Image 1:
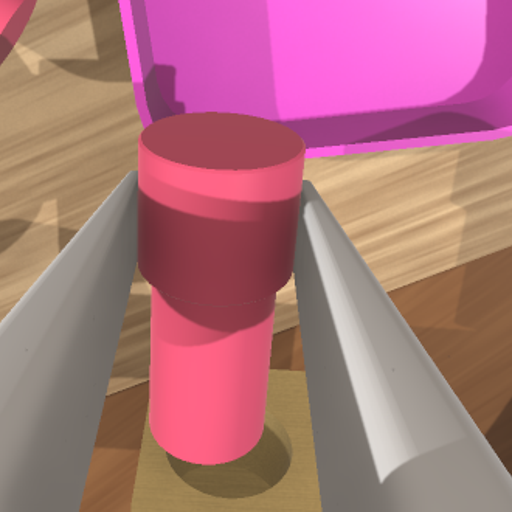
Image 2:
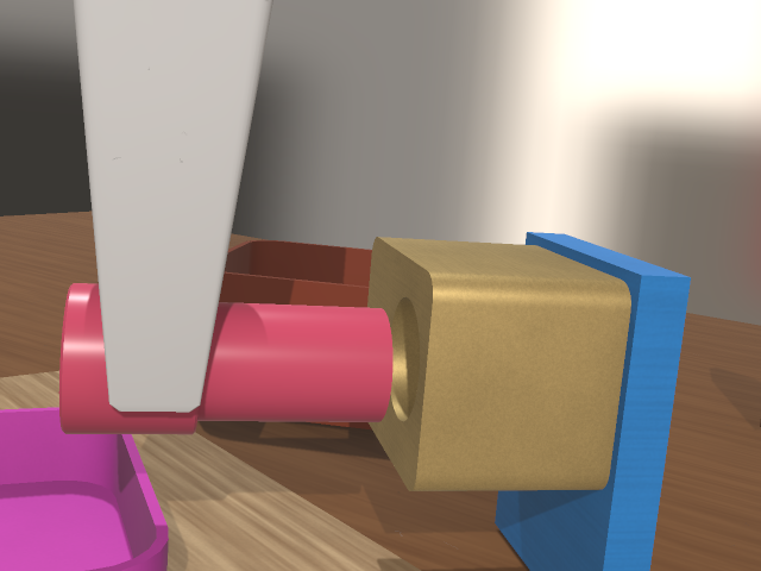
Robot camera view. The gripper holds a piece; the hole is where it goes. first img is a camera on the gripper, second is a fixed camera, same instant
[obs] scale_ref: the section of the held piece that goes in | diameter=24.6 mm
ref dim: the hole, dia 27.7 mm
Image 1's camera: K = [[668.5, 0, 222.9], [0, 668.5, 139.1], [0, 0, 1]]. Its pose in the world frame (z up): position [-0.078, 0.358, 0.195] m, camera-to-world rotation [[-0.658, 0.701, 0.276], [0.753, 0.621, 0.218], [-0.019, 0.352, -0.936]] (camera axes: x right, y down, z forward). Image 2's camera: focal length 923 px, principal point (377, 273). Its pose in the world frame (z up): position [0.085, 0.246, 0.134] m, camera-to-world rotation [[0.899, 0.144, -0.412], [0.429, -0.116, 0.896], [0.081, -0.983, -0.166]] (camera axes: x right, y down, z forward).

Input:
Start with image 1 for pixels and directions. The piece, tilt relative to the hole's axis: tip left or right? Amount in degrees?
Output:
0.6 degrees right
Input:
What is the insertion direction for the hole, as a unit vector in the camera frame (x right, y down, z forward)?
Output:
[-0.06, 0.93, 0.35]
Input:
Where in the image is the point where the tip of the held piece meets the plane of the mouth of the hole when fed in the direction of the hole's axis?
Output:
(205, 442)
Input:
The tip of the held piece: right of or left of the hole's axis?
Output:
left
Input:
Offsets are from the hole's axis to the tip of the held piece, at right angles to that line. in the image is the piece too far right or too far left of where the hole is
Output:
too far left
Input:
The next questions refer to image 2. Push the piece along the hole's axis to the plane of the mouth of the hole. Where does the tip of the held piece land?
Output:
(408, 365)
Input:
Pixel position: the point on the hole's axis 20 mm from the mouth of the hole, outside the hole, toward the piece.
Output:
(314, 356)
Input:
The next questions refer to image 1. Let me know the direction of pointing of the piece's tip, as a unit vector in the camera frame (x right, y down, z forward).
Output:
[-0.05, 0.93, 0.36]
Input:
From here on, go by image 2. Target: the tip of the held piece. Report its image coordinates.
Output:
(378, 364)
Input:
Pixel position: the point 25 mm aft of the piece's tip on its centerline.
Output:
(263, 362)
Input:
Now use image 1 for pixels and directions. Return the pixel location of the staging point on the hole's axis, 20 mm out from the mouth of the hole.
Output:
(235, 369)
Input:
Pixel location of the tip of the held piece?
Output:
(206, 418)
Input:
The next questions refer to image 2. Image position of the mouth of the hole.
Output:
(403, 358)
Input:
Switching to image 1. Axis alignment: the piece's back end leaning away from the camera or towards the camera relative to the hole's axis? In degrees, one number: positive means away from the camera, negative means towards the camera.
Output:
-0.2
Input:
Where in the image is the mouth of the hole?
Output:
(228, 444)
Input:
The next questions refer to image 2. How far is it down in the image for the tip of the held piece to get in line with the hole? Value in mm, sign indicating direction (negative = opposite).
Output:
-1
